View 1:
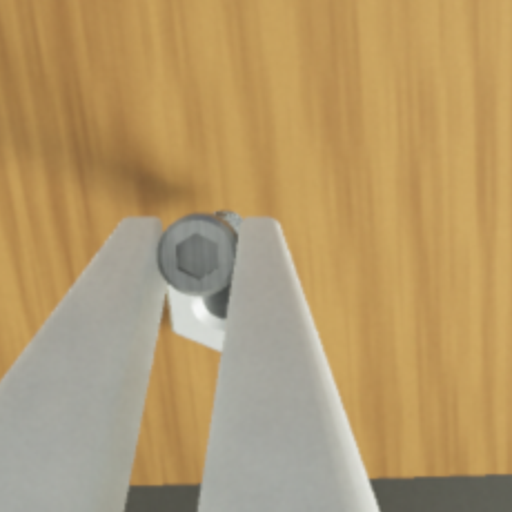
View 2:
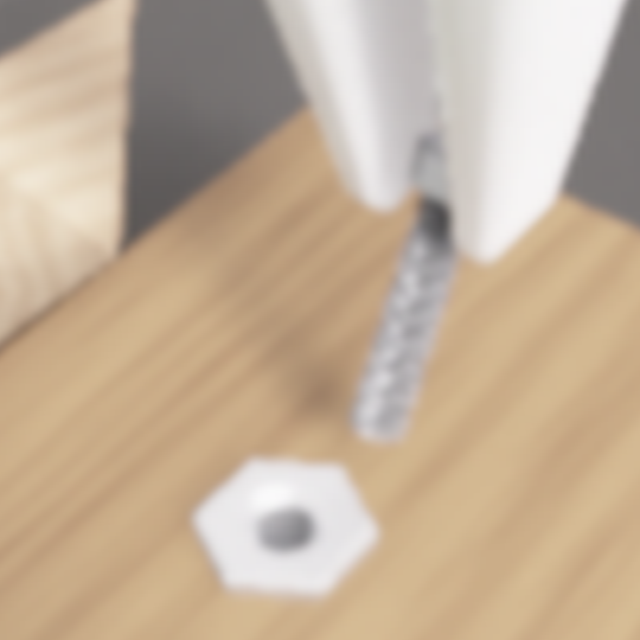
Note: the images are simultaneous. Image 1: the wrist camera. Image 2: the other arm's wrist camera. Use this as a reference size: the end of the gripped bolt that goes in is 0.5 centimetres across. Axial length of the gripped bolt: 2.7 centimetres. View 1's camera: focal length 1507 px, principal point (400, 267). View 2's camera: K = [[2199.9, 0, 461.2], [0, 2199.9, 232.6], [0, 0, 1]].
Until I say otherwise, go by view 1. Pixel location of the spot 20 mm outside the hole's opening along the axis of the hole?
(207, 406)
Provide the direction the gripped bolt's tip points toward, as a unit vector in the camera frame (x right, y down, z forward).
[-0.02, -0.11, 0.99]
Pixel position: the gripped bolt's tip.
(225, 231)
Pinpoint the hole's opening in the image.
(225, 303)
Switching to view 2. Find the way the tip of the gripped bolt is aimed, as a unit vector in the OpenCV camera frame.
[-0.29, 0.89, 0.34]
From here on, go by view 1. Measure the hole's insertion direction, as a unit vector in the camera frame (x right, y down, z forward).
[0.00, -0.52, 0.86]
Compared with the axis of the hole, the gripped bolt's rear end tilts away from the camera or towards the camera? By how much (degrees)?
24.5° towards
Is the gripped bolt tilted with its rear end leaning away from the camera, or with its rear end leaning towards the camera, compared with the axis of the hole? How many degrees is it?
24.5° towards
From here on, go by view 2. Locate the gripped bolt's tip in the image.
(376, 428)
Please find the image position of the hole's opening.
(284, 520)
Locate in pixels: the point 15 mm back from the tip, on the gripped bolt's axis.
(424, 273)
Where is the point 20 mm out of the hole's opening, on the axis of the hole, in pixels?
(277, 349)
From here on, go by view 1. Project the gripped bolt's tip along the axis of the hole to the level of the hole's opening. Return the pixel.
(227, 219)
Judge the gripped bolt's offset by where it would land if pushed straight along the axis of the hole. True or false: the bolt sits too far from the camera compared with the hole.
False
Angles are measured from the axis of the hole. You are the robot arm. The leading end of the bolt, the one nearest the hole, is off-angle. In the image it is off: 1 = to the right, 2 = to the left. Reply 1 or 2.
1
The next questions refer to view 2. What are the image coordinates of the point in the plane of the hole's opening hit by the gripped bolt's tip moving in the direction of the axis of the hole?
(376, 449)
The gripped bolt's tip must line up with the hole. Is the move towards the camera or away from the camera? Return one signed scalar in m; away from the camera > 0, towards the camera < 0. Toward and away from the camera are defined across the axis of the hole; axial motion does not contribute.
-0.0079
